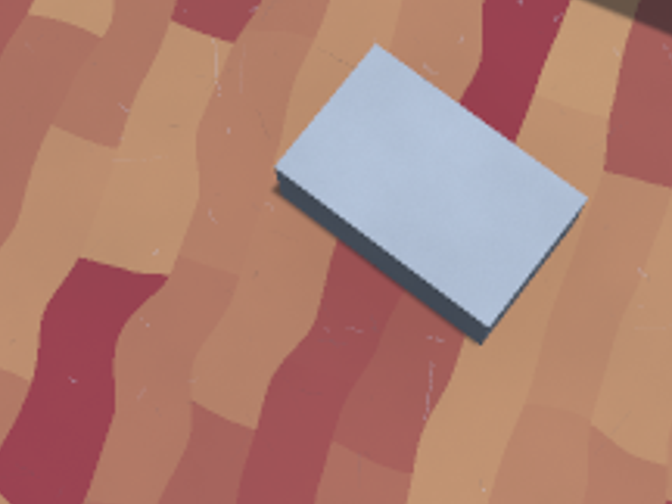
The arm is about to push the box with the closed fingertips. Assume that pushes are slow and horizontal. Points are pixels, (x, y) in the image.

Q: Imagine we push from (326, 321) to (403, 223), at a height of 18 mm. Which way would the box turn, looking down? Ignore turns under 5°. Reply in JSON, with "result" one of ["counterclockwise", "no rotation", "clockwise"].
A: {"result": "no rotation"}
